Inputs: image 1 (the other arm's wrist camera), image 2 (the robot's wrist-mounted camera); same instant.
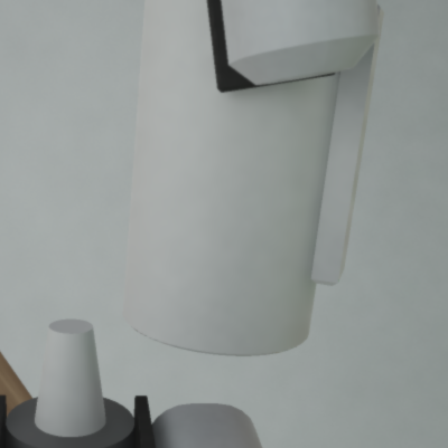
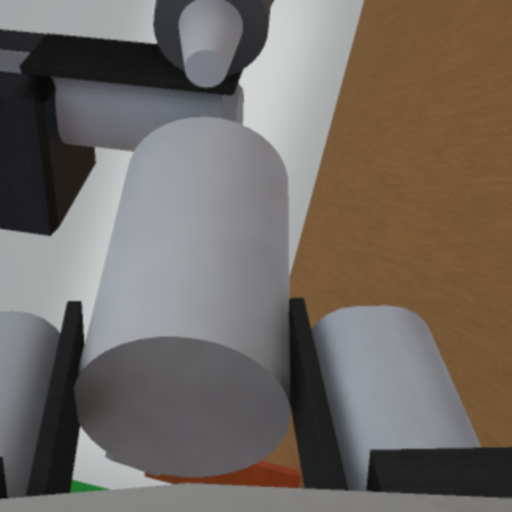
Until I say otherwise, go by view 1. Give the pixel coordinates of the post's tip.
(71, 326)

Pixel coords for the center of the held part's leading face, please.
(213, 321)

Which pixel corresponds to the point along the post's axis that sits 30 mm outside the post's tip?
(73, 35)

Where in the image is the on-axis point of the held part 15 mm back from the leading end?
(228, 184)

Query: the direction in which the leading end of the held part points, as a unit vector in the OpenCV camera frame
[-0.05, 0.96, 0.27]

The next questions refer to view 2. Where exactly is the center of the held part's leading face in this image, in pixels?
(207, 183)

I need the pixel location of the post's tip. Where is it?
(205, 68)

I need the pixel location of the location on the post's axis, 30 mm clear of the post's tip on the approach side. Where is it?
(186, 237)

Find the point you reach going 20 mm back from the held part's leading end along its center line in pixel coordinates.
(193, 301)

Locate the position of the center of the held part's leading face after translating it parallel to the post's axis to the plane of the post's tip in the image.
(207, 180)

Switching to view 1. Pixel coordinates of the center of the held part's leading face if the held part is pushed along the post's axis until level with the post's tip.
(213, 326)

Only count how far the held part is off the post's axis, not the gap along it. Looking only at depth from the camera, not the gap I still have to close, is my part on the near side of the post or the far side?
It's on the far side.

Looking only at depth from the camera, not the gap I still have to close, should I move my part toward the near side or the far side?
Toward the near side.

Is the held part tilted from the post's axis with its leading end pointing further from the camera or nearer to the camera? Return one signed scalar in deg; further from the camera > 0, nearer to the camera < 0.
+1

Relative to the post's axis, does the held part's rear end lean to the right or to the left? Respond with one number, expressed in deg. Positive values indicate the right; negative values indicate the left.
+2

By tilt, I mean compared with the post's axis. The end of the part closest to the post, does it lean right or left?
It leans left.

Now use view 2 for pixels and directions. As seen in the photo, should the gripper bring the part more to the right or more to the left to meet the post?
It should bring it more to the left.

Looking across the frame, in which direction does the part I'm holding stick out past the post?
To the right.
